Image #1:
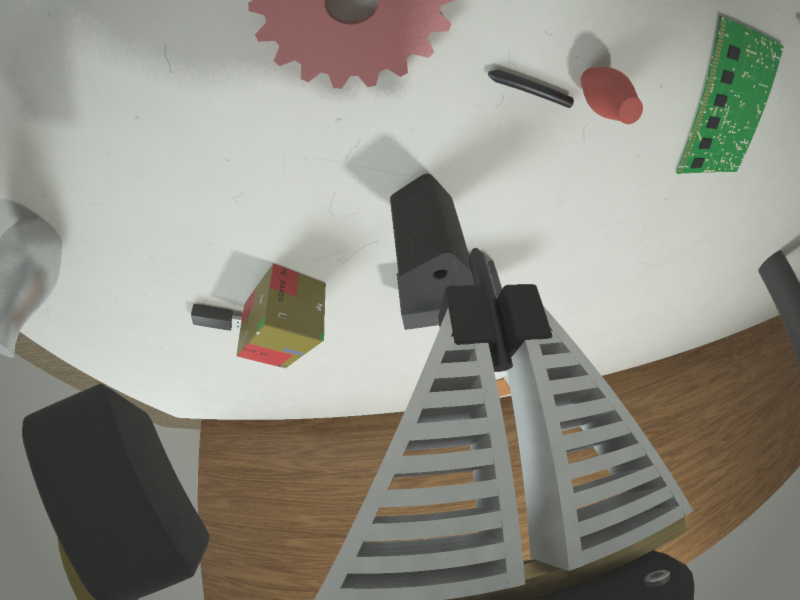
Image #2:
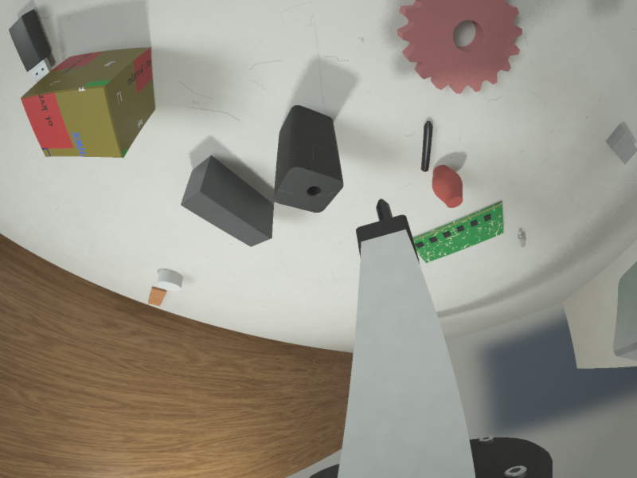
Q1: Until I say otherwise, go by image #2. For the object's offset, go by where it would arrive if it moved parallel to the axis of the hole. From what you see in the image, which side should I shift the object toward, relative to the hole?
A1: The left
